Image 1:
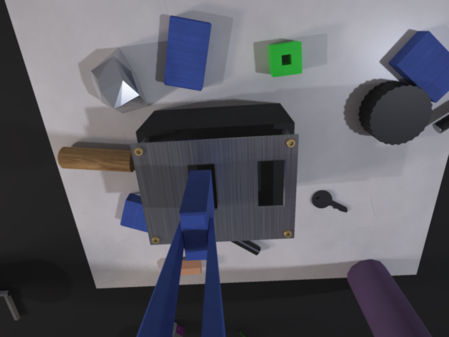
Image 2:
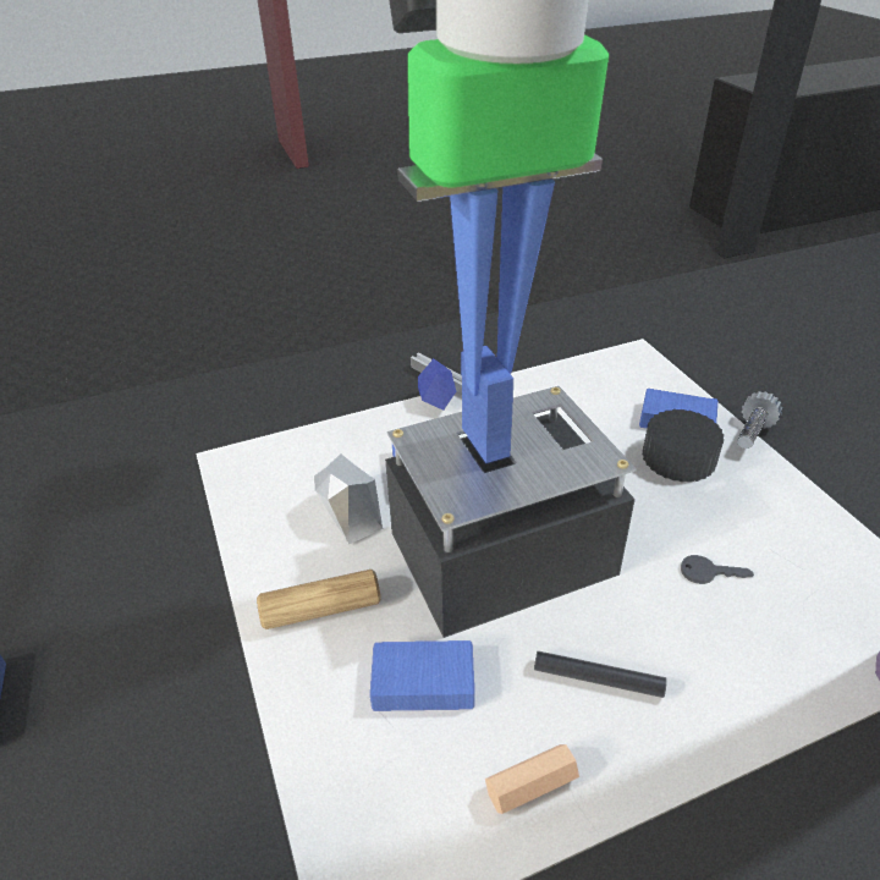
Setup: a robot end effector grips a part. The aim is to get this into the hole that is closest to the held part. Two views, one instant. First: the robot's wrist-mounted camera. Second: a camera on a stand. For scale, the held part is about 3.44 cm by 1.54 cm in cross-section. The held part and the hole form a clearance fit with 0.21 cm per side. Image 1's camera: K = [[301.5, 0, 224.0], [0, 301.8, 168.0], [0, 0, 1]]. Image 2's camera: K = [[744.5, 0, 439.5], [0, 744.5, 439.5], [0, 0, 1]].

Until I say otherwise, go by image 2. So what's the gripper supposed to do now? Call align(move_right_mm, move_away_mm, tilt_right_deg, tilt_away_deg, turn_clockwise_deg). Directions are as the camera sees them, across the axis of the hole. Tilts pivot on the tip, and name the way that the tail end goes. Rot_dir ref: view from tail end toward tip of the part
align(0.3, -0.1, 0, 1, 0)
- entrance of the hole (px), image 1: [203, 188]
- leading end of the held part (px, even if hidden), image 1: [202, 190]
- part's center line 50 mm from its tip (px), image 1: [196, 231]
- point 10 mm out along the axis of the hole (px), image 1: [202, 194]
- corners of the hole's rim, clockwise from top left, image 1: [187, 165], [214, 164], [217, 209], [193, 210]
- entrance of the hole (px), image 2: [485, 447]
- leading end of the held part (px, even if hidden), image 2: [485, 443]
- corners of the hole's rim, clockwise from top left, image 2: [457, 433], [487, 425], [515, 463], [484, 472]
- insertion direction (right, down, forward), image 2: [0.02, 0.77, 0.64]
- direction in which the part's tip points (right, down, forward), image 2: [0.02, 0.76, 0.65]
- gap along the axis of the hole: 3.4 mm
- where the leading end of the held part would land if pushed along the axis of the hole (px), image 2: [485, 447]
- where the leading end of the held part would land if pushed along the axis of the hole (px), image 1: [203, 188]
